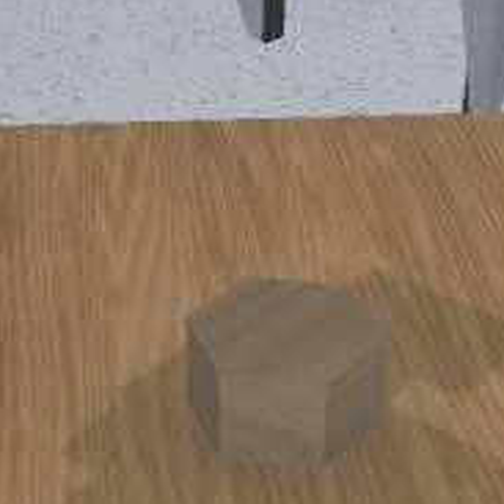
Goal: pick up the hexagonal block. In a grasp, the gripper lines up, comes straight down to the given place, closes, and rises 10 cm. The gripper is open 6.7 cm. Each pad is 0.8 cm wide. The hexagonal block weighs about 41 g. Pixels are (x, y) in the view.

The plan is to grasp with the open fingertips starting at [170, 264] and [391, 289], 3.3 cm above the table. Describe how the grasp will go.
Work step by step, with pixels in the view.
Way in: clear.
Between the pads: nothing. They close 0.3 cm short of it.
Answer: The fingers miss it, and close on air.
